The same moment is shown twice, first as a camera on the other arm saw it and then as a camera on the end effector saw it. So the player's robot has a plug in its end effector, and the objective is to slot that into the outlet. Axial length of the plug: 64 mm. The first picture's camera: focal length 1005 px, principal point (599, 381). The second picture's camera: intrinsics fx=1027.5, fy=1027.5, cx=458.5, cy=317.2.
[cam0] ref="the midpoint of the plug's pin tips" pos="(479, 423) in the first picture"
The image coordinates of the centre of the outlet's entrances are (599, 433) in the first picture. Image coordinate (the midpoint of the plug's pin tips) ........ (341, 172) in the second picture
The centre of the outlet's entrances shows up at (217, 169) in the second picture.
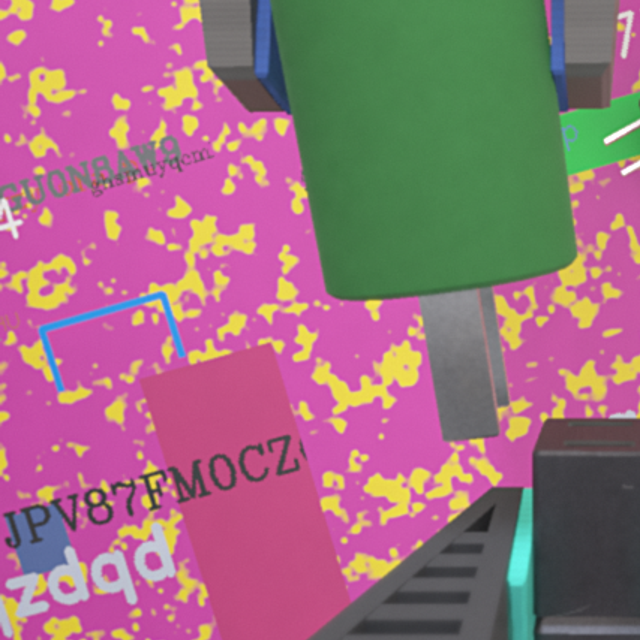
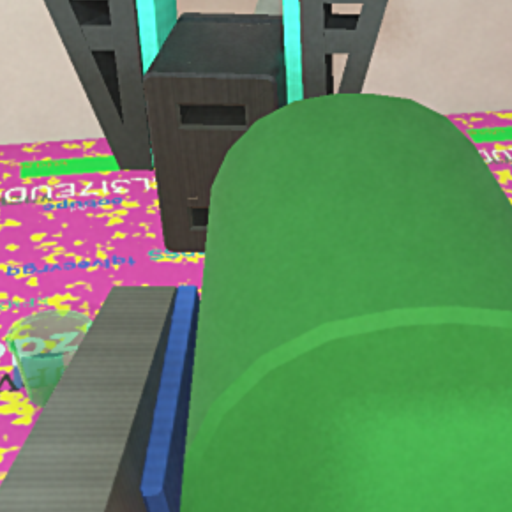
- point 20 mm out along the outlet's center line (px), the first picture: (600, 261)
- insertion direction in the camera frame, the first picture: [0.00, 0.99, 0.13]
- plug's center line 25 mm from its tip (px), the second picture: (361, 260)
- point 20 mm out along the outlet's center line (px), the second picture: (186, 255)
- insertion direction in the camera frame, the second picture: [-0.05, -0.54, 0.84]
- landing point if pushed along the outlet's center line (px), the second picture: (341, 168)
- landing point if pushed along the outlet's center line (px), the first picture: (479, 433)
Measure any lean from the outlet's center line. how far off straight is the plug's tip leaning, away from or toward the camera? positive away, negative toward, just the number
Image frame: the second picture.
+7.8°
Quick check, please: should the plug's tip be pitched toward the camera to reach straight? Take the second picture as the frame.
Yes
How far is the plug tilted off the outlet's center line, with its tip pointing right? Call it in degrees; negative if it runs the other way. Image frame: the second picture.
-5.5
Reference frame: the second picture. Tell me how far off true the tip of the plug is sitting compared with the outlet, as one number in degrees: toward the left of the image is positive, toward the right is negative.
5.5°
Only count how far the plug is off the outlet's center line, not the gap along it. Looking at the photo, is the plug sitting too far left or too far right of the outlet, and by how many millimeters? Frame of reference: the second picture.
Too far right, 14 mm
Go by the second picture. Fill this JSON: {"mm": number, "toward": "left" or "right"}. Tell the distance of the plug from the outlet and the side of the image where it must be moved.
{"mm": 14, "toward": "left"}
